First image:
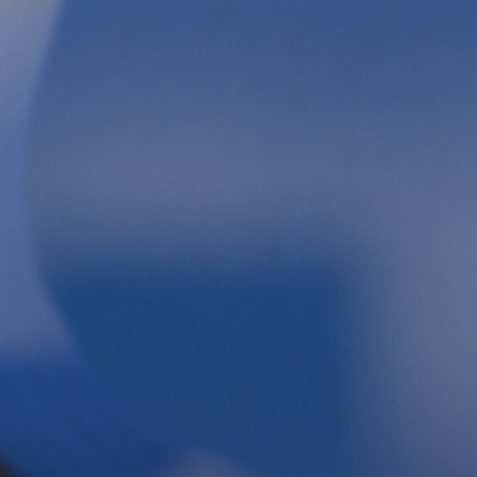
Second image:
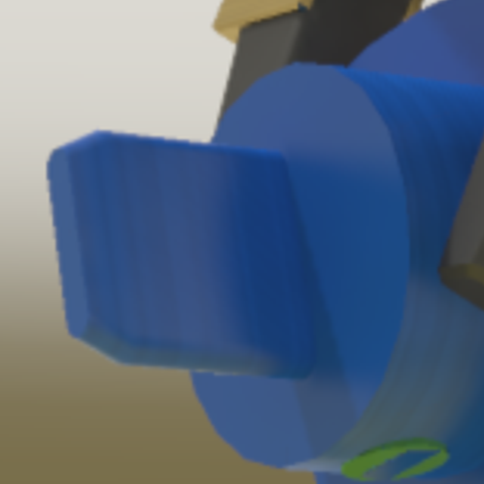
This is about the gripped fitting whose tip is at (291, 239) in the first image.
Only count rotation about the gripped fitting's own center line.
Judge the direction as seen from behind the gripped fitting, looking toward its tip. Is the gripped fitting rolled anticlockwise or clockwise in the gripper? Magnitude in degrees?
clockwise, 15 degrees
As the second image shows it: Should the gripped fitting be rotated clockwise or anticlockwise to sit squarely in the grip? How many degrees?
clockwise, 15 degrees
